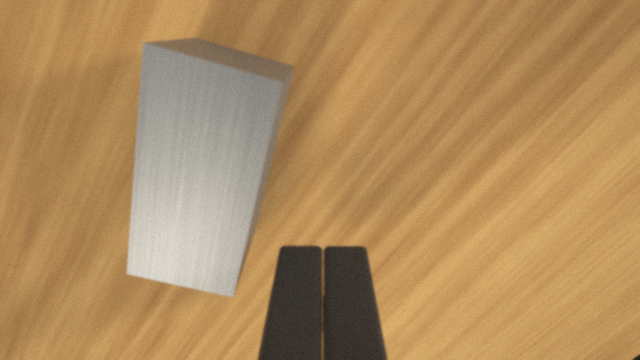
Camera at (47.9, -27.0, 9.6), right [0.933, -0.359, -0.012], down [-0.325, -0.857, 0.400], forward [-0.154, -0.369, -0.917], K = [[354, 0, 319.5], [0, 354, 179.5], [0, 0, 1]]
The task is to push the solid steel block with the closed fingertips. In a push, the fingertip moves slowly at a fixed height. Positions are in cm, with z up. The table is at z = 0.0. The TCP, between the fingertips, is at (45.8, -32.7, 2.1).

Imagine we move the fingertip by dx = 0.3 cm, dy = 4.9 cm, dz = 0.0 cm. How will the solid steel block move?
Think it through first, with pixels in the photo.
The push goes from (322, 276) to (255, 96).
In the photo, it goes mostly up.
The center of mass is at (214, 165). Projected to the push's height, it's at (205, 176).
The push's line passes right of the center of mass.
Pushing up, right of the center of mass, turns it counterclockwise.
Answer: It slides, and turns counterclockwise by about 20° (seen from above).
